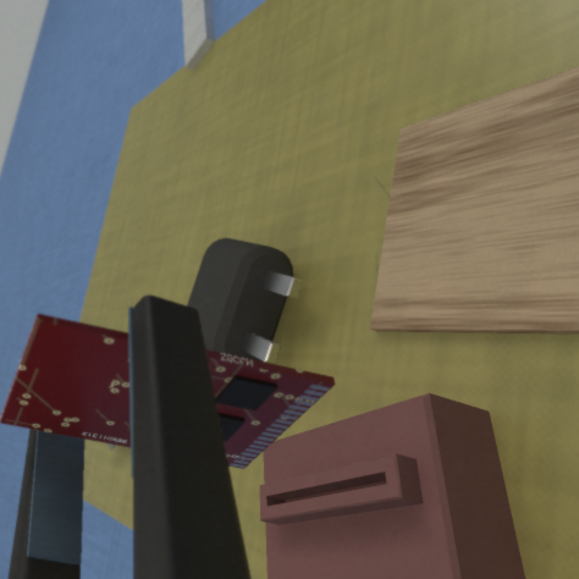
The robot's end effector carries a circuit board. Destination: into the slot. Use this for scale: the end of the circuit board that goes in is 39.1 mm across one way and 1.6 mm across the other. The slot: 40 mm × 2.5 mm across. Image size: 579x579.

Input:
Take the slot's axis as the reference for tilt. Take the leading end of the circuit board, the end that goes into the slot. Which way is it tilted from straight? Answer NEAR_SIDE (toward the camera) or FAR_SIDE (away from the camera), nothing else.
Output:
NEAR_SIDE
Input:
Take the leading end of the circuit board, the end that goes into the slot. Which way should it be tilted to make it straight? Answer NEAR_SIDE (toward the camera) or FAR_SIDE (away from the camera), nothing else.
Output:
FAR_SIDE
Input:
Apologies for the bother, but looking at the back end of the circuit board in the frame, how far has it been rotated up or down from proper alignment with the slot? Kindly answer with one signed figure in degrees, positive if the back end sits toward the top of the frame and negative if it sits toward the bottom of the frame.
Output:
-2°
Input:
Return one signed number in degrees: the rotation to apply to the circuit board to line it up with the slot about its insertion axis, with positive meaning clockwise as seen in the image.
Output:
11
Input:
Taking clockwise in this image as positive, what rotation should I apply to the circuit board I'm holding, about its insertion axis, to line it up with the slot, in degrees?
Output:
+11°
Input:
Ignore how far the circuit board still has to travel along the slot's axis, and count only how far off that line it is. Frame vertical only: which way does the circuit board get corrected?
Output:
Toward the bottom
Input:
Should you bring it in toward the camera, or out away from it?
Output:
Out away from it
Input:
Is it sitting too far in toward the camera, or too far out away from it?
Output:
Too far in toward the camera
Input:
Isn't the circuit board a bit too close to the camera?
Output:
Yes
